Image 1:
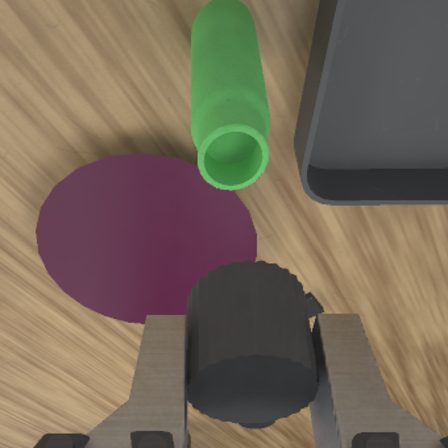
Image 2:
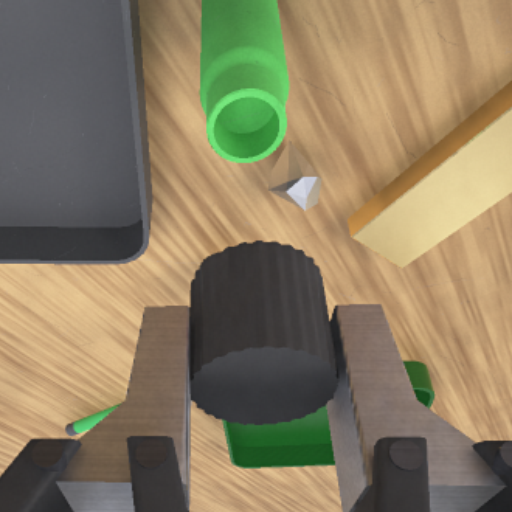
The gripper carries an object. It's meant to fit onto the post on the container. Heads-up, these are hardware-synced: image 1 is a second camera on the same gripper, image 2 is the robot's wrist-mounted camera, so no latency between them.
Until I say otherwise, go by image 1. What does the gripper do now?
It's lined up and straight, so guide it straight on.
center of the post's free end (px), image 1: (233, 159)
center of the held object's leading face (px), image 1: (245, 303)
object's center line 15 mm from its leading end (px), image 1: (249, 357)
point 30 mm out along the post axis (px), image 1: (238, 229)
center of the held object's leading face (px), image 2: (255, 289)
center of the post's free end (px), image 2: (246, 129)
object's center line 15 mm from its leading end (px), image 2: (259, 350)
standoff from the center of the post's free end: 55.1 mm
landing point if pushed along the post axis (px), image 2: (245, 129)
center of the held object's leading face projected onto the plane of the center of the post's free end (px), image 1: (233, 159)
